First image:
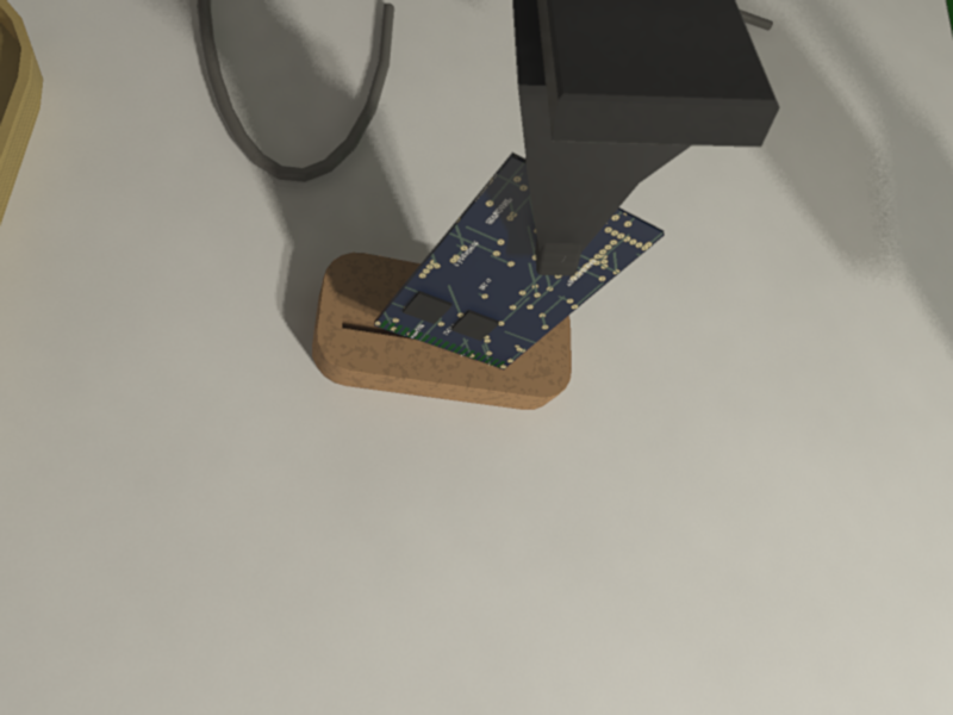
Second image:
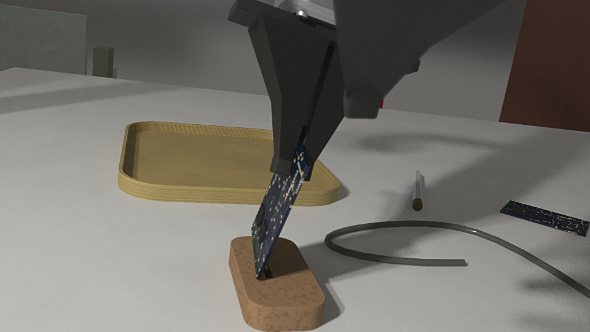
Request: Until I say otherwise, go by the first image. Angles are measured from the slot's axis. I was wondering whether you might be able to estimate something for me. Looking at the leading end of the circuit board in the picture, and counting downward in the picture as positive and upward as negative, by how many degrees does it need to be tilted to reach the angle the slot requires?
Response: -10°
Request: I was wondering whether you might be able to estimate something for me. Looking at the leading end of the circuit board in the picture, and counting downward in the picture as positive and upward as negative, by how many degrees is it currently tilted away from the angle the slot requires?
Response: +10°
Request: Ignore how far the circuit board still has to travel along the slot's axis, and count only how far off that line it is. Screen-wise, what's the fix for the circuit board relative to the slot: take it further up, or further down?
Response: Take it further up on the screen.
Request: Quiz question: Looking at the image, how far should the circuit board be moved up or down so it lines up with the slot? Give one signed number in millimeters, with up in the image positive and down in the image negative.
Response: +5.4 mm
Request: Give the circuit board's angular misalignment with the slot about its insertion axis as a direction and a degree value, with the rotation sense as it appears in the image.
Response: clockwise 3 deg
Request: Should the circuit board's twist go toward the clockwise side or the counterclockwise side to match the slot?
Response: counterclockwise
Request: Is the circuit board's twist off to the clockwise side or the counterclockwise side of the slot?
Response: clockwise
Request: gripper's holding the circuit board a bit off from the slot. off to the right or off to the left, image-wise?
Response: to the right
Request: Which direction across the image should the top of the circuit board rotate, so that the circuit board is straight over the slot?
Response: Left
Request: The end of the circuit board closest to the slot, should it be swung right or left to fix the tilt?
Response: It should be swung right.
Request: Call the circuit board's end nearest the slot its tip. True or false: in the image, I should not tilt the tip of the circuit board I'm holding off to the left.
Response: True
